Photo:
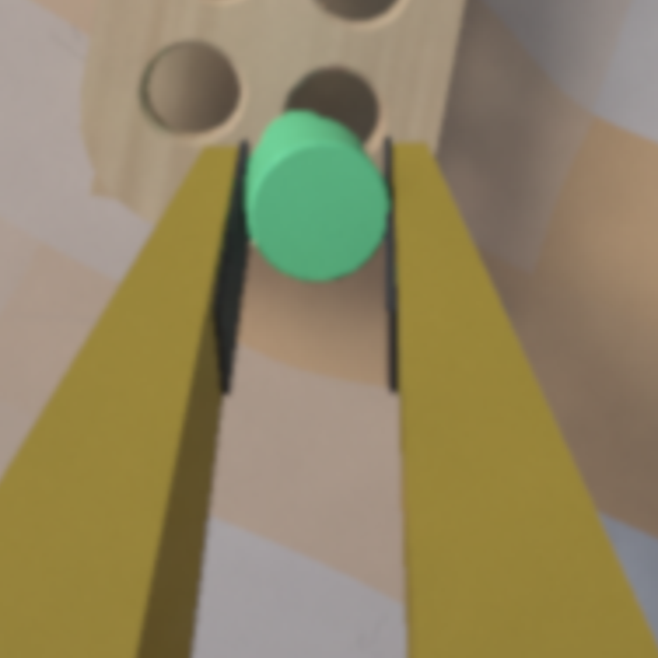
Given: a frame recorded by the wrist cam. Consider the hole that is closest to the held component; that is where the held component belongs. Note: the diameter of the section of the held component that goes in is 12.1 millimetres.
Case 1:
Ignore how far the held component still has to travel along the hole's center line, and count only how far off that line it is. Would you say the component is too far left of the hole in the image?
Yes

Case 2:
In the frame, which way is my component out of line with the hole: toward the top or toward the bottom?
bottom

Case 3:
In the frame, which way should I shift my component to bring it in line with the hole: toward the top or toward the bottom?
top

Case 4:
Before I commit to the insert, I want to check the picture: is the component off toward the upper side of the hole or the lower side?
It's off toward the lower side in the picture.

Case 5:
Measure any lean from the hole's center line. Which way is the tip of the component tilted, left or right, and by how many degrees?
Left, 5 degrees

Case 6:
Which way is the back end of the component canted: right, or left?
It's canted right.

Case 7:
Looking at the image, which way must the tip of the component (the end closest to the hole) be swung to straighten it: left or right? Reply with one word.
right
